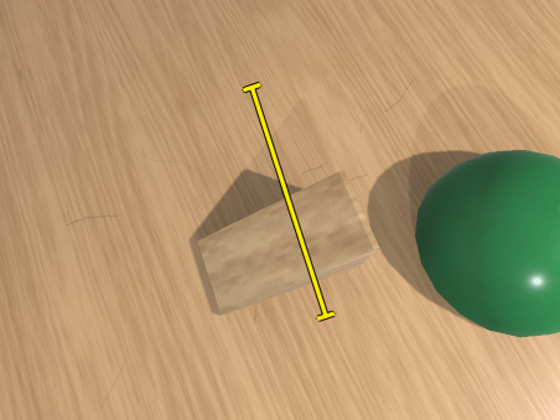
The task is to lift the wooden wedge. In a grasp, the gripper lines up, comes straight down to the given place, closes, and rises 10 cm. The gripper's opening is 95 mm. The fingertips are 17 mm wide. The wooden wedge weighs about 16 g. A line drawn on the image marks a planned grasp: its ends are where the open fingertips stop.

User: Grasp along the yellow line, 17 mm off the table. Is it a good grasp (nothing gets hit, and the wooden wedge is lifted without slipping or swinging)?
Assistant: Yes
